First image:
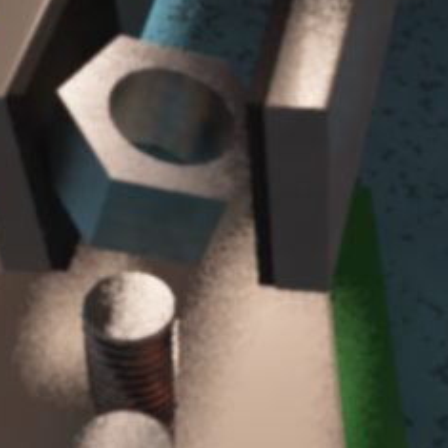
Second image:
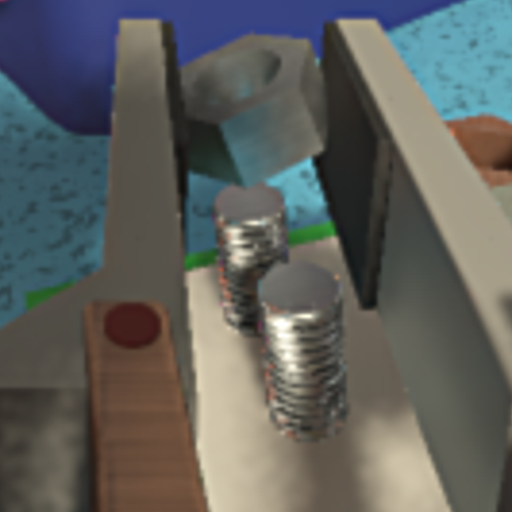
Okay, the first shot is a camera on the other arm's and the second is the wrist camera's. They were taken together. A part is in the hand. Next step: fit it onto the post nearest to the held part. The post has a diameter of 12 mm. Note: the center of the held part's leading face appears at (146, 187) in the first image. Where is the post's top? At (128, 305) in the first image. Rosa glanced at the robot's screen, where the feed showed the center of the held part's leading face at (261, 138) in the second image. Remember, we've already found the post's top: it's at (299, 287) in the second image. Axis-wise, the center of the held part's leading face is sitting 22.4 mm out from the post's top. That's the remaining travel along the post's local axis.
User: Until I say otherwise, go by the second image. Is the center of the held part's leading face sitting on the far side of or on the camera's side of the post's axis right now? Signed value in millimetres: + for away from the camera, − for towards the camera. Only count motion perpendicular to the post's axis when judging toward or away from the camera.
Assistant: +3.0

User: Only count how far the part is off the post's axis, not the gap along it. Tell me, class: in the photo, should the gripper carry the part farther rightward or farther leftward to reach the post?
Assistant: It should carry it farther rightward.

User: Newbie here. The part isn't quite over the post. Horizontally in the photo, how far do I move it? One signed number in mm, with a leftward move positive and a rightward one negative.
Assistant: -3.8 mm

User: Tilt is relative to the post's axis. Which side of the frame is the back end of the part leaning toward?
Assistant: Left
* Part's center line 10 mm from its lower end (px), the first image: (172, 117)
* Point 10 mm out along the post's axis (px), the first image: (126, 245)
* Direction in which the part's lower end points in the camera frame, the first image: [-0.25, 0.51, 0.82]
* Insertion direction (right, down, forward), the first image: [0.01, 0.59, 0.81]
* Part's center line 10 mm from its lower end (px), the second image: (236, 76)
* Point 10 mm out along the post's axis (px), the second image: (295, 227)
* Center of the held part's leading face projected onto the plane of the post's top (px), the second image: (271, 273)
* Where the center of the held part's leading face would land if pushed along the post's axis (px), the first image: (150, 330)
